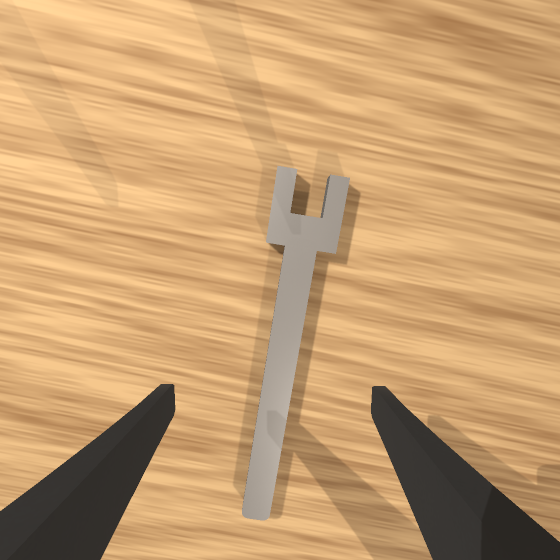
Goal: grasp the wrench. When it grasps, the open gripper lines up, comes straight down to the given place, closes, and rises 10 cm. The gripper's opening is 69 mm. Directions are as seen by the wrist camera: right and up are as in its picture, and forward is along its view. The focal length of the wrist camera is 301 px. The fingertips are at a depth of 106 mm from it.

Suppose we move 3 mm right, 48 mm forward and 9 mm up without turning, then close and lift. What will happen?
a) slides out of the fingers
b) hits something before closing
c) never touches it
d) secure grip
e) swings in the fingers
d
